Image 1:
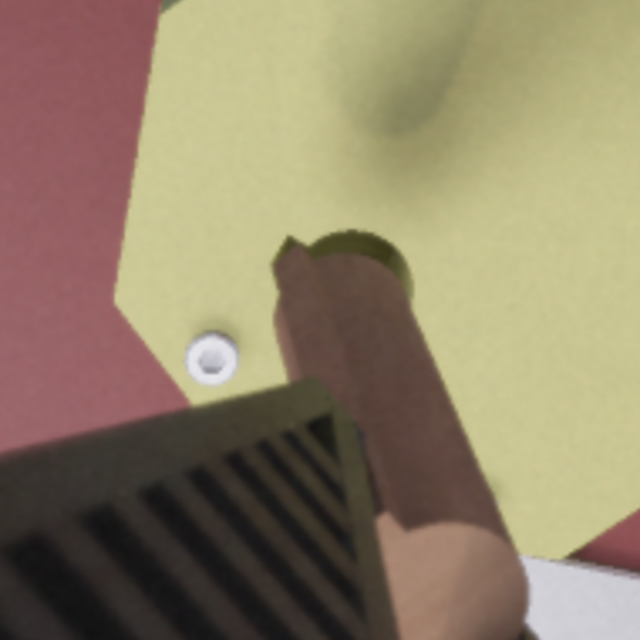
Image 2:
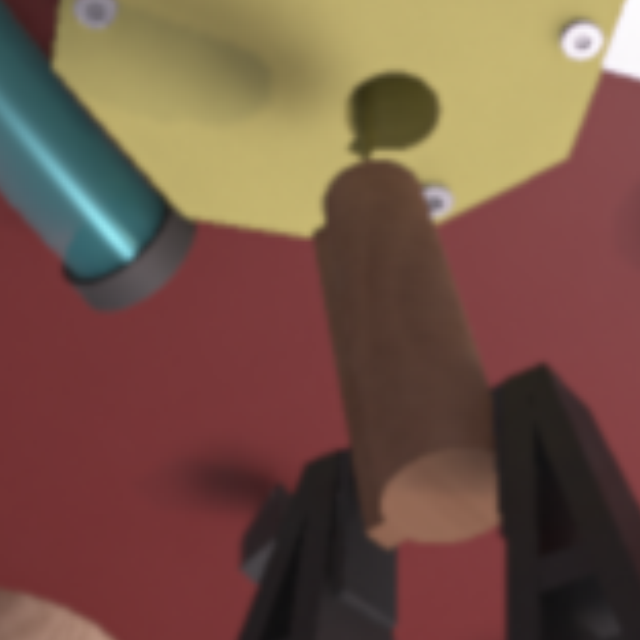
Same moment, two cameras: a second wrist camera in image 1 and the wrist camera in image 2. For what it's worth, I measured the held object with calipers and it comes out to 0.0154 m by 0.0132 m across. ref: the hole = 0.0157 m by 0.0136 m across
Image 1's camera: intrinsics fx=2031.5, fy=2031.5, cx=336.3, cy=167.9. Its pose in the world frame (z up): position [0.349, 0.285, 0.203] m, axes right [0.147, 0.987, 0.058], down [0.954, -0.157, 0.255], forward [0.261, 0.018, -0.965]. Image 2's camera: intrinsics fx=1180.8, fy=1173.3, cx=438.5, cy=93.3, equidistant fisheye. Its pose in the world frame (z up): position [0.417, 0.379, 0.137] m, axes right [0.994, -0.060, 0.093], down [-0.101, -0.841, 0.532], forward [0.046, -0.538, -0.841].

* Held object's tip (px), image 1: (341,317)
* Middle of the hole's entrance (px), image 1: (350,291)
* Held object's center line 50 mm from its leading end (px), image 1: (437,592)
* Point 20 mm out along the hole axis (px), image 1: (363,356)
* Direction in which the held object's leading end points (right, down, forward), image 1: [-0.14, -0.34, 0.93]
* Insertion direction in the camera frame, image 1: [-0.06, -0.26, 0.97]
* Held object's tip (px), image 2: (373,202)
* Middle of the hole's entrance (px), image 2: (392,112)
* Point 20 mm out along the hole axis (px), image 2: (402,198)
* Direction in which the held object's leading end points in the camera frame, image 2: [-0.19, -0.46, 0.87]
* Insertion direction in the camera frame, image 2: [-0.09, -0.53, 0.84]
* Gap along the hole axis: 18 mm
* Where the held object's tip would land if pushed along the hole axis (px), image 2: (367,124)
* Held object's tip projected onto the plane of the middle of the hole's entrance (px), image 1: (330,260)

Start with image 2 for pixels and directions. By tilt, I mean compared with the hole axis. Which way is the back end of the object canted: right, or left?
It's canted right.

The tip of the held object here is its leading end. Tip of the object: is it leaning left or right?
Left.

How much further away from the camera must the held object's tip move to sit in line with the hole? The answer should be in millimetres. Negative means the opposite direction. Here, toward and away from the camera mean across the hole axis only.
-2

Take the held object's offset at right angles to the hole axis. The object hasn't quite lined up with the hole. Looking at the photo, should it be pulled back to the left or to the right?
It should be pulled back to the right.

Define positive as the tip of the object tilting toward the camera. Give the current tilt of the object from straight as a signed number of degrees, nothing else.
-4

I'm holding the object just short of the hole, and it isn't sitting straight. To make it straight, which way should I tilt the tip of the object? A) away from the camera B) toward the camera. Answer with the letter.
B

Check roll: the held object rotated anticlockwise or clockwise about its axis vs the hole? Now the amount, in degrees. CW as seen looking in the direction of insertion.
Clockwise, 18°

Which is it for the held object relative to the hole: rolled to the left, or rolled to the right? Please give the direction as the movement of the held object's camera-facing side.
Right

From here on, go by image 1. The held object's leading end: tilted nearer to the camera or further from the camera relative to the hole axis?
Nearer
